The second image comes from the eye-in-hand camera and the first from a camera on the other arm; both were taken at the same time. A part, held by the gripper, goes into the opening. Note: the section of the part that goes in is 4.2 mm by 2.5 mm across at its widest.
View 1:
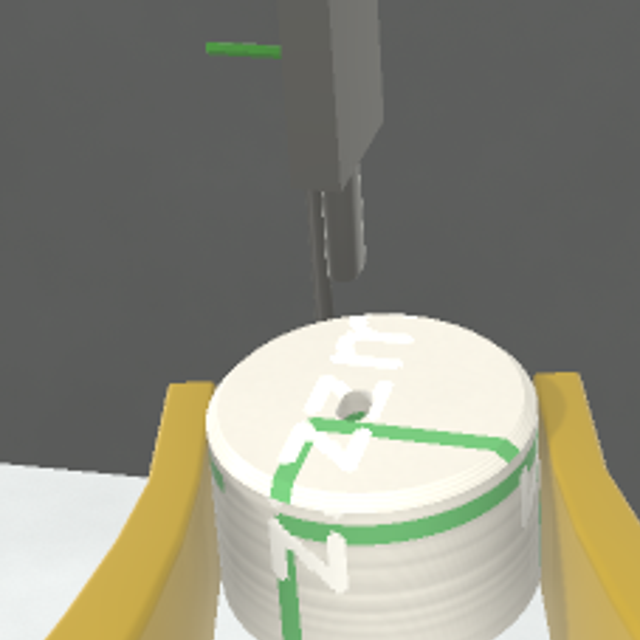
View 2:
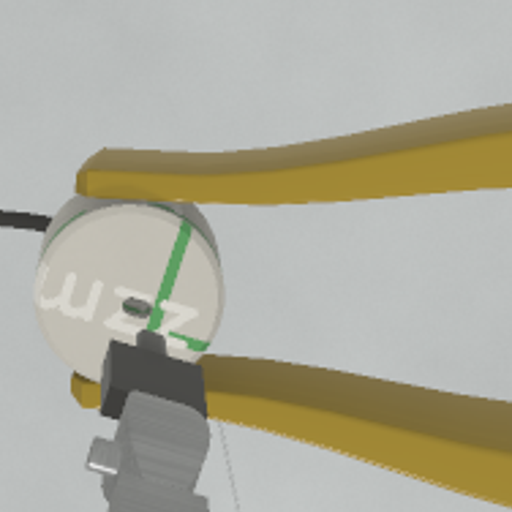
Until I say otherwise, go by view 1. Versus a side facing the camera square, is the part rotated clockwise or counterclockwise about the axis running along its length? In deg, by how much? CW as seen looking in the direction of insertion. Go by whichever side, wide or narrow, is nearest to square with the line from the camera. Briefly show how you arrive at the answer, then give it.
Across its tip, its midline runs from (331, 268) to (361, 270)
Square to the camera, that would run from (330, 270) to (362, 268)
So it's rolled about 18° clockwise
Final answer: 18 degrees clockwise
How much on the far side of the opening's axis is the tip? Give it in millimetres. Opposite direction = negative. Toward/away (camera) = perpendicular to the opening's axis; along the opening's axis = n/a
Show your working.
View 1: tip at (346, 269), opening at (355, 405)
View 2: tip at (150, 339), opening at (137, 308)
Let g be the gap along the axis, d the offset away from view 1's camera, and s the offset to the right in view 1
s ≈ 0.1 mm
In view 1 it looks 10.2 mm out along the axis: 0.83 g + 0.56 d = 10.2
In view 2 it looks 1.8 mm across the axis (right is positive): -1.0 d + 0.01 s = 1.8
Solving: g = 13.5 mm, d = -1.8 mm
Final answer: -1.8
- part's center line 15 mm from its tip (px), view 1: (335, 92)
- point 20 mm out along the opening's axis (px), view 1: (339, 183)
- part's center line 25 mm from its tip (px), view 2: (153, 409)
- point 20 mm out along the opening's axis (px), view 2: (138, 357)
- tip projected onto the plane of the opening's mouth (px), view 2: (149, 307)
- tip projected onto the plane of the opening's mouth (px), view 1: (357, 417)
